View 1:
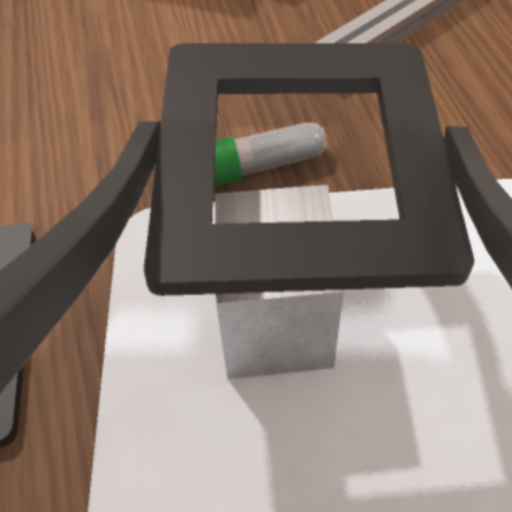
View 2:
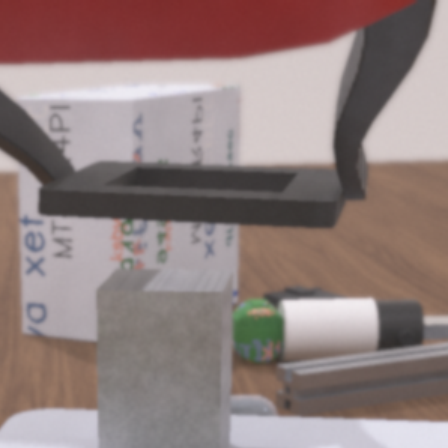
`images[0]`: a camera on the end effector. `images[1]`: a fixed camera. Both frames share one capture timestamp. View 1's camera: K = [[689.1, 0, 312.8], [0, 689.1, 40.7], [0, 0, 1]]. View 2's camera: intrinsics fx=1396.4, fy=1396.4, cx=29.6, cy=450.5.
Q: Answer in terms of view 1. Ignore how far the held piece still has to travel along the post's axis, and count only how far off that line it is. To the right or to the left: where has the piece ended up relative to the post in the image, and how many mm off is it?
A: To the right, 4.6 mm

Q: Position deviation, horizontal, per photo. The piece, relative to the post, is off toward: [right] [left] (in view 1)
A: Right

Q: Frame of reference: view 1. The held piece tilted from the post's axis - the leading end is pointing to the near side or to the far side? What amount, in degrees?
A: 0°

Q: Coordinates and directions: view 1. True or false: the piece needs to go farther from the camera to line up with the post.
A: False

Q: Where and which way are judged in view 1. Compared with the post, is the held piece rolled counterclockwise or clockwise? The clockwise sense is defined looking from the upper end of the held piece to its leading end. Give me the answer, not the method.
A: Clockwise

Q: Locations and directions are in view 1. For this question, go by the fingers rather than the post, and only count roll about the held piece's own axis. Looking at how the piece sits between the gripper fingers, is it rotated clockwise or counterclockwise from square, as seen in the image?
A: Counterclockwise
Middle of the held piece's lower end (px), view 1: (302, 158)
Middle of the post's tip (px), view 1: (275, 239)
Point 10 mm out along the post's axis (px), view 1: (275, 208)
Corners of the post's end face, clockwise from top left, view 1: (214, 193), (327, 184), (343, 291), (215, 303)
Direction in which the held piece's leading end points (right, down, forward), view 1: [-0.06, 0.72, 0.69]
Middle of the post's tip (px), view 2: (166, 279)
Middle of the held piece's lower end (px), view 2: (203, 203)
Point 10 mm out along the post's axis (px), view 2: (167, 222)
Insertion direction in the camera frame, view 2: [0.03, 0.96, 0.29]
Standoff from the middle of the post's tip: 12.2 mm
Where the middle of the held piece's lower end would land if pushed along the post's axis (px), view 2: (202, 272)
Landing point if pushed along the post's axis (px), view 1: (301, 198)

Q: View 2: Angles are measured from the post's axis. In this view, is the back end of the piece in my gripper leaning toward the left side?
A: No

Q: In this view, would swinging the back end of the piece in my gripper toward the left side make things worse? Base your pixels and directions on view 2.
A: No
